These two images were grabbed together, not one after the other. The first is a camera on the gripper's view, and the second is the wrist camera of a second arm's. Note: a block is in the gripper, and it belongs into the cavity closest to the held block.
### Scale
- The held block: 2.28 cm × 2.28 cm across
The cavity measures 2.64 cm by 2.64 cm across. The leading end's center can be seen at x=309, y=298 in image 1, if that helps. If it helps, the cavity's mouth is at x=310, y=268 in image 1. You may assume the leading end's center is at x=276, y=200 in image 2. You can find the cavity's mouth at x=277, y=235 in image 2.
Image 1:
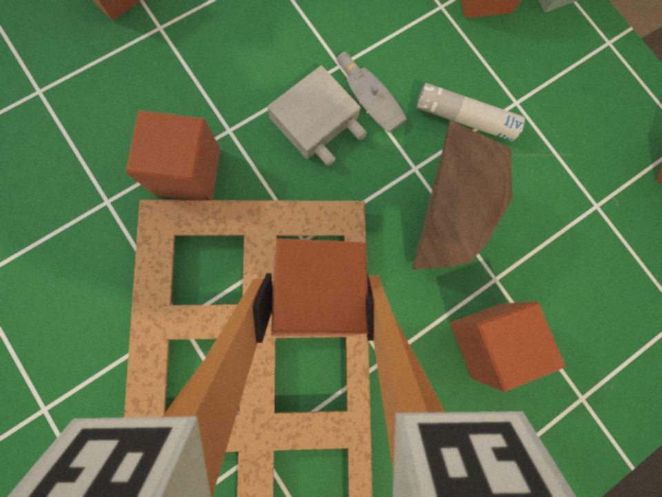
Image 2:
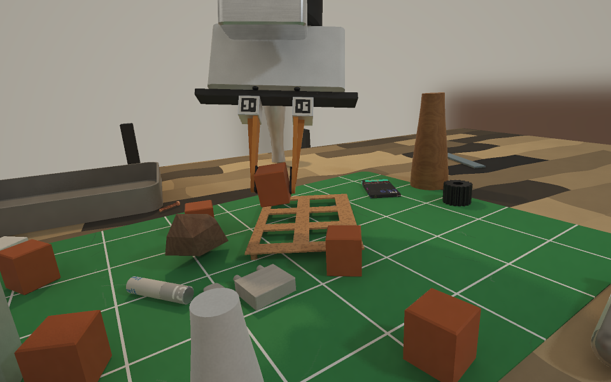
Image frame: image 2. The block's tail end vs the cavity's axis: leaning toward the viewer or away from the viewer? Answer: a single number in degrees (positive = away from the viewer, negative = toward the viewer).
-4

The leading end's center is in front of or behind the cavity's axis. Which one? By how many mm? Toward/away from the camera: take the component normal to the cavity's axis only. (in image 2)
Behind, 12.1 mm

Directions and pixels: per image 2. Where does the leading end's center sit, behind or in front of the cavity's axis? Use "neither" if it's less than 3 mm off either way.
Behind

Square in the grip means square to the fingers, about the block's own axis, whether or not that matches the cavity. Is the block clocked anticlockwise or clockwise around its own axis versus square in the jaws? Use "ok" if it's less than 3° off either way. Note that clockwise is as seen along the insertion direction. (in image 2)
ok

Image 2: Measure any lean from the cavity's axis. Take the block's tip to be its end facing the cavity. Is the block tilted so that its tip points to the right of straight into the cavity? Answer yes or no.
yes

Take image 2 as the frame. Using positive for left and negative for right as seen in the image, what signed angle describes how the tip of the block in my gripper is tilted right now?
-7°
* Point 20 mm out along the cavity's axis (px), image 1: x=311, y=262
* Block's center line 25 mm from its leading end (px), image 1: x=321, y=286
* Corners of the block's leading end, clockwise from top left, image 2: x=265, y=196, x=290, y=193, x=289, y=203, x=262, y=207
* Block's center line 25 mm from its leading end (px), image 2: x=270, y=171
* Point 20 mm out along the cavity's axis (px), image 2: x=275, y=212
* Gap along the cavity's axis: 26.1 mm
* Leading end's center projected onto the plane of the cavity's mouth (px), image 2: x=279, y=229
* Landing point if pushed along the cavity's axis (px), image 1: x=309, y=301
